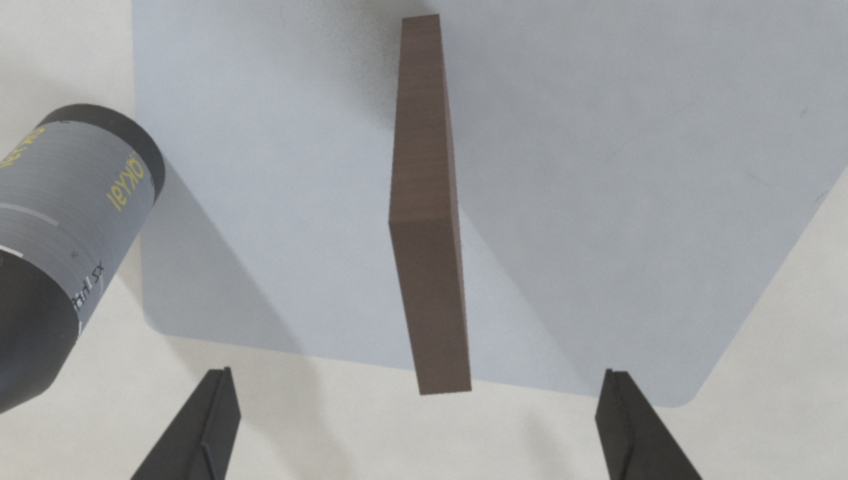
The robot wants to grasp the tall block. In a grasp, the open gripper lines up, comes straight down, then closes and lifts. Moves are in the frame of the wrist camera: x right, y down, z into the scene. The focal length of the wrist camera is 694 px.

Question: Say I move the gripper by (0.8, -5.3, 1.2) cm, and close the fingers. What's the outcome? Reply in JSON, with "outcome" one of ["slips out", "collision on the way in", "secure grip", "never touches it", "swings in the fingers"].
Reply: {"outcome": "secure grip"}
